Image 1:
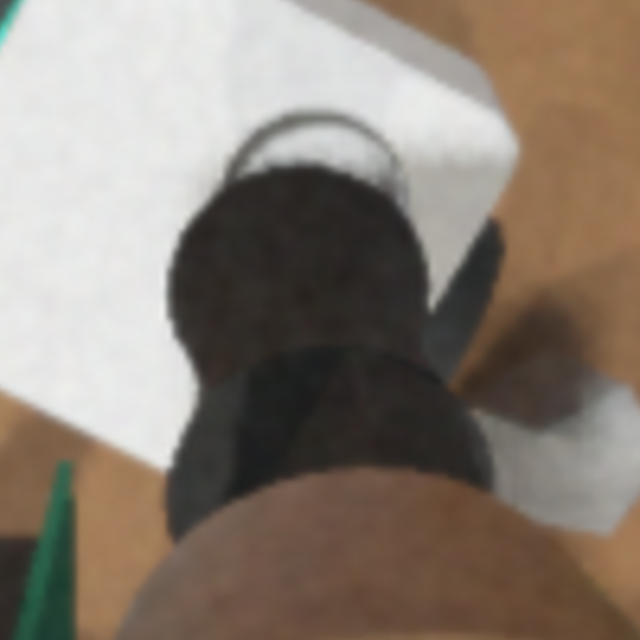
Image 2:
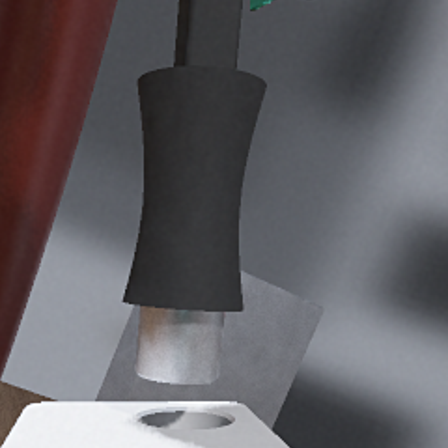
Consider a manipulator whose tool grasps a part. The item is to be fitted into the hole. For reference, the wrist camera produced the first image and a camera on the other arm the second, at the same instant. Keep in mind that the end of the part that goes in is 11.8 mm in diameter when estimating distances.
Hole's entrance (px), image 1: (314, 206)
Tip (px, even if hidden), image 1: (289, 237)
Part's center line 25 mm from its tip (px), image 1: (313, 387)
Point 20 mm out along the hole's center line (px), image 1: (320, 296)
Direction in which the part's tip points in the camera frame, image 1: [-0.04, -0.35, 0.94]
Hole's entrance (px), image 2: (184, 417)
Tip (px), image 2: (176, 376)
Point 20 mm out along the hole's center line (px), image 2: (186, 278)
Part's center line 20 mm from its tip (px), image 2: (188, 232)
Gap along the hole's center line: 6.3 mm
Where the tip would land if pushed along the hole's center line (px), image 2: (175, 419)
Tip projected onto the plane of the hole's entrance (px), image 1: (288, 211)
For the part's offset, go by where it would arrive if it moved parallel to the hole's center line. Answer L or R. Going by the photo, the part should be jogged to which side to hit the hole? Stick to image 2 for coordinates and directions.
R
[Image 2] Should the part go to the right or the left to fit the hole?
It should go to the right.
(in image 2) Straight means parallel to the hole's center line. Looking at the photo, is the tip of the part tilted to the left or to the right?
To the left.
